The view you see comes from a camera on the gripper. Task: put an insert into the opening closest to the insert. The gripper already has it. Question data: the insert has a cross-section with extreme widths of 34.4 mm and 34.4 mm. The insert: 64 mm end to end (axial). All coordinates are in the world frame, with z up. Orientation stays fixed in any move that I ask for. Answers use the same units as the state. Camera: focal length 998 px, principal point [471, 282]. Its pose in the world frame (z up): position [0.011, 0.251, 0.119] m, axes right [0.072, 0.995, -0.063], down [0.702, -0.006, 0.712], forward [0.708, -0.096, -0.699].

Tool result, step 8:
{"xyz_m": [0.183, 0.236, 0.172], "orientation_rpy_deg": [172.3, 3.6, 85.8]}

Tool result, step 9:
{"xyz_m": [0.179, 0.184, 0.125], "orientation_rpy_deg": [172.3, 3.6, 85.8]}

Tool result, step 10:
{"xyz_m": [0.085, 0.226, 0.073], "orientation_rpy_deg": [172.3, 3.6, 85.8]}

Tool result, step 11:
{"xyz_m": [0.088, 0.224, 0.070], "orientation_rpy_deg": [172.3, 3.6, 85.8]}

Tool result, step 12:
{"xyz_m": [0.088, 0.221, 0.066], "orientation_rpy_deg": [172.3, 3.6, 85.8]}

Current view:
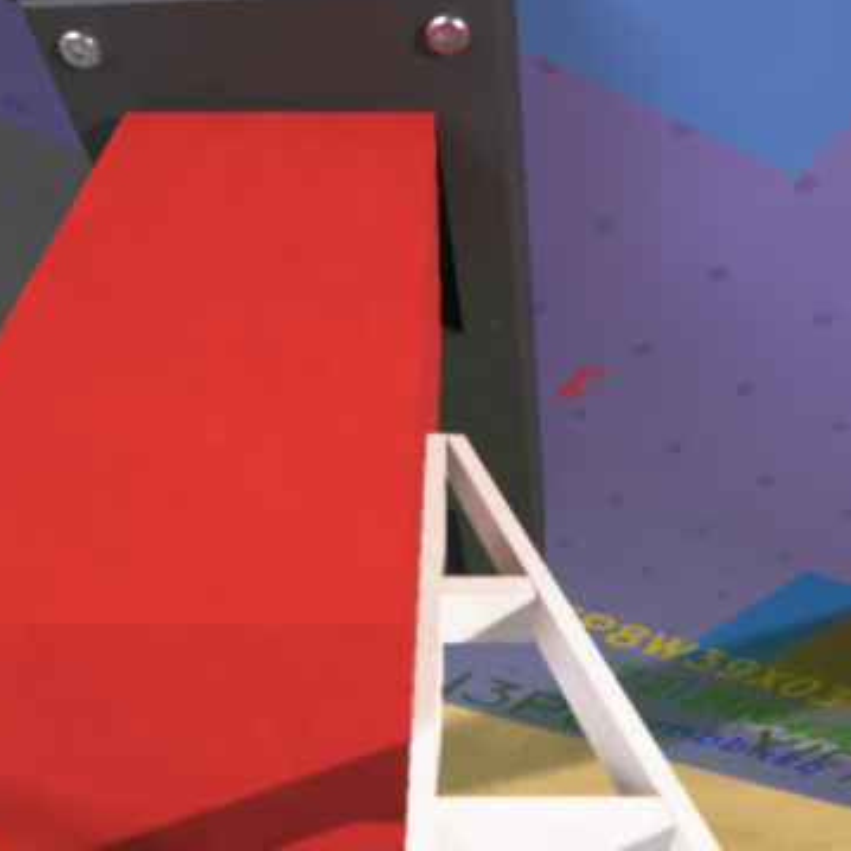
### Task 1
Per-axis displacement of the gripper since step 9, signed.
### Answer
[-0.091, 0.037, -0.059]

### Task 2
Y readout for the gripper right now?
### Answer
0.221

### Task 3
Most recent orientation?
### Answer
[172.3, 3.6, 85.8]

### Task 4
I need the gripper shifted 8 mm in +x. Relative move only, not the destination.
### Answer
[0.008, 0.000, 0.000]
